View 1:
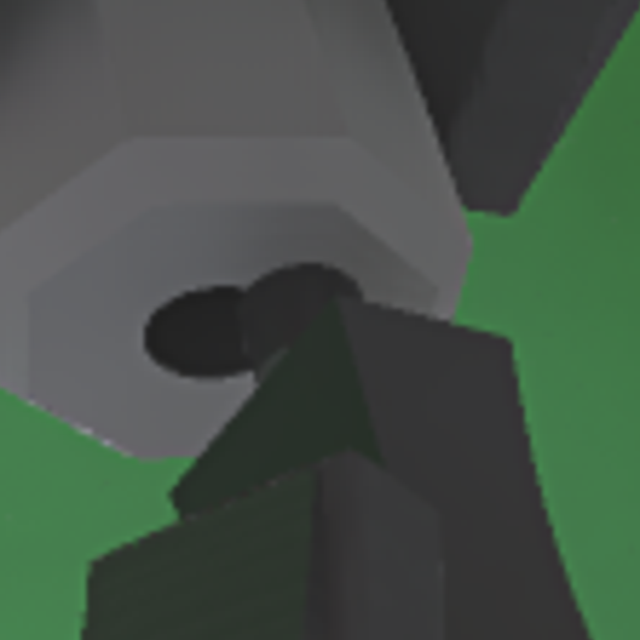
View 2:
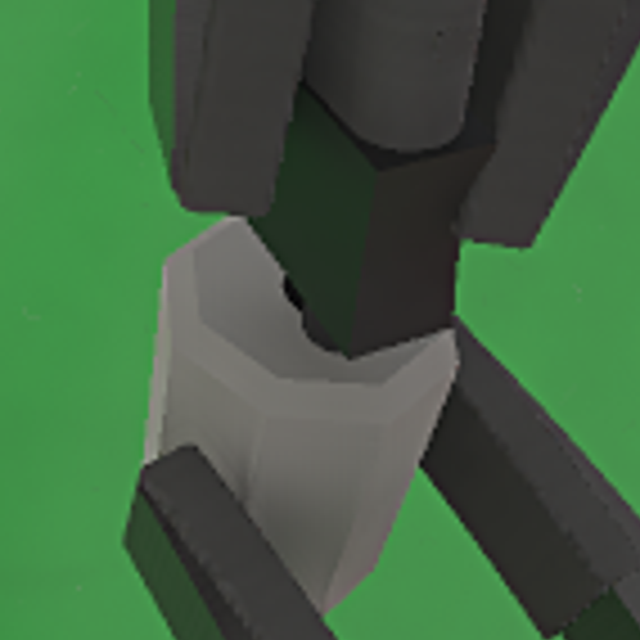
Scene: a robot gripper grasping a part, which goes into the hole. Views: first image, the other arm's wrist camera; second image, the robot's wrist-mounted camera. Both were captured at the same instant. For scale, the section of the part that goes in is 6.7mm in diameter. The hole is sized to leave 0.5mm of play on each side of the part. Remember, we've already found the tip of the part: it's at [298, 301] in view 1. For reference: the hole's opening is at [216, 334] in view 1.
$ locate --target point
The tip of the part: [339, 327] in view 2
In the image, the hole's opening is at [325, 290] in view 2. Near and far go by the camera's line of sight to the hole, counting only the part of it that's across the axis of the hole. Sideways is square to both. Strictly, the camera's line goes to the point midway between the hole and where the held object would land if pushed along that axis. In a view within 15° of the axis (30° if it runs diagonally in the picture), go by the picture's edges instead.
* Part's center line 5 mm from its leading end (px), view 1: [322, 378]
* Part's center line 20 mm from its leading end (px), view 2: [362, 161]
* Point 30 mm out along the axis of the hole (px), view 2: [387, 29]
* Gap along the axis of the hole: 1 mm
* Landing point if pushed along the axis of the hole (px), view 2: [336, 336]
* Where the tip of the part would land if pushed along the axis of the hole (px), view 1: [293, 283]
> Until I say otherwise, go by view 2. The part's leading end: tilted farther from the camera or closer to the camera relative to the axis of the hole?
Farther
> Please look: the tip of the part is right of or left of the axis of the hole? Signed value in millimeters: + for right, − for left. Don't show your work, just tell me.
2
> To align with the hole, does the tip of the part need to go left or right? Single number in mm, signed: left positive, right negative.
2
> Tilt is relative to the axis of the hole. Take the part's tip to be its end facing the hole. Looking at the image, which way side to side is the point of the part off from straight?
Right
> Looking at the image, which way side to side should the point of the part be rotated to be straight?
Left
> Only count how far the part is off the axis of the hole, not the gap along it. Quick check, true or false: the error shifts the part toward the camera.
True
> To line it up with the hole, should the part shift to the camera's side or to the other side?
the other side
